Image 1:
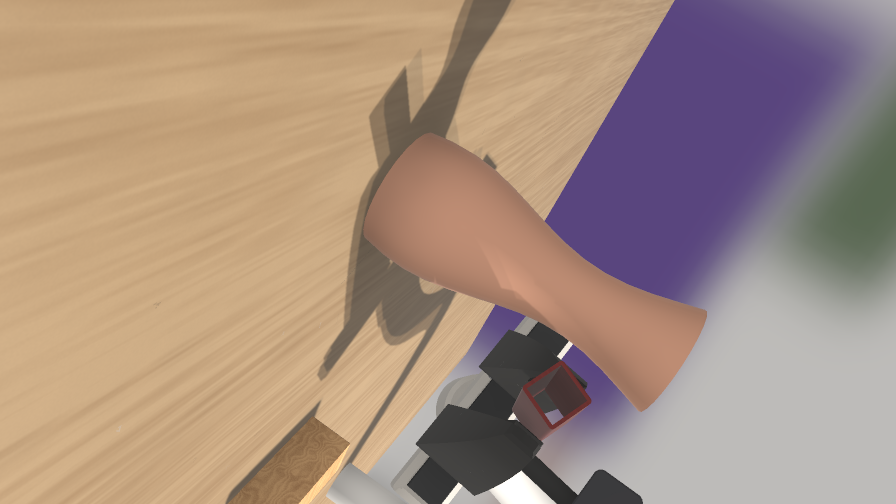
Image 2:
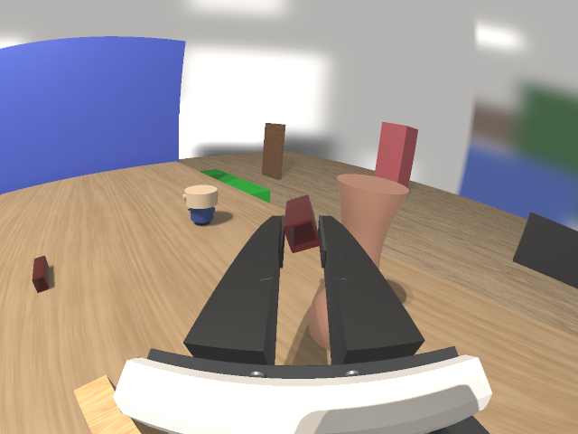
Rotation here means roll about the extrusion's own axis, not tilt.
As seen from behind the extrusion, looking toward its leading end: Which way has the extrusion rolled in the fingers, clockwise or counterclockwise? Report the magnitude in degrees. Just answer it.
counterclockwise, 17°

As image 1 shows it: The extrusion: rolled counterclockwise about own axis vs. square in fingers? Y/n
no

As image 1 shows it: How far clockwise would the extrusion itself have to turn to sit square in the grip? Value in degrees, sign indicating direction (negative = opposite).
-17
